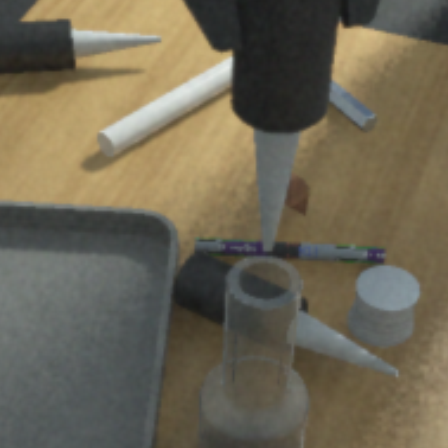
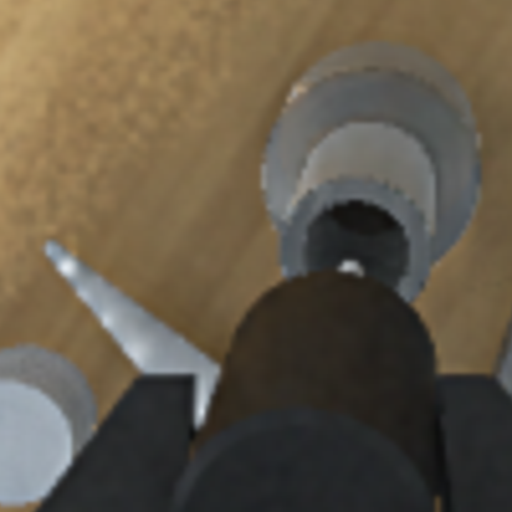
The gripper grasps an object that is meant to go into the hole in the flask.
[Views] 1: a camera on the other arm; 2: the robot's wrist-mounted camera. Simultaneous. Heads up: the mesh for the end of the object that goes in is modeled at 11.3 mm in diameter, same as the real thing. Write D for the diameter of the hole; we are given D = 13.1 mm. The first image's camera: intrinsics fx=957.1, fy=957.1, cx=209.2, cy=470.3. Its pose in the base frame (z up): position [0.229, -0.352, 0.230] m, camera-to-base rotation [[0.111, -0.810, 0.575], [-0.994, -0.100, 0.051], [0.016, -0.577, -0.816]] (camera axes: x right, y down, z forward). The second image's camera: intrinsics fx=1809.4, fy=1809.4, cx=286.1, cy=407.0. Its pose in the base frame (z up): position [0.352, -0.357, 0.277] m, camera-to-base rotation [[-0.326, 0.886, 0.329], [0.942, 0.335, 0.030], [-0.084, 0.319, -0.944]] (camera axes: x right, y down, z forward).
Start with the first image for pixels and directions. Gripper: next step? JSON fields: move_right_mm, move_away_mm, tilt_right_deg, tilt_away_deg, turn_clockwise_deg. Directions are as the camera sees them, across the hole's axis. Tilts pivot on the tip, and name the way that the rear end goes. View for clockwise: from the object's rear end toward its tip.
{"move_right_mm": -0.2, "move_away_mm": 0.7, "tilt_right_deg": 0, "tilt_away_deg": 0, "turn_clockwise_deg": 0}
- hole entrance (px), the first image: (264, 280)
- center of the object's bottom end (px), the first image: (267, 248)
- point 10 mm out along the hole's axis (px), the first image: (266, 249)
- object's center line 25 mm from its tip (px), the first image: (274, 159)
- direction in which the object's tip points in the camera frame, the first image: [-0.01, 0.58, 0.82]
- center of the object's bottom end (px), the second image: (351, 270)
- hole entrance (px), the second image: (355, 253)
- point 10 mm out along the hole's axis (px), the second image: (351, 274)
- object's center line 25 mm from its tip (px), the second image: (339, 331)
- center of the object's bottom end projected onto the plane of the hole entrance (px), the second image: (355, 247)
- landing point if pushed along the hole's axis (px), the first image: (264, 282)
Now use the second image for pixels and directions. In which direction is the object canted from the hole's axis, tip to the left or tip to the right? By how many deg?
0°
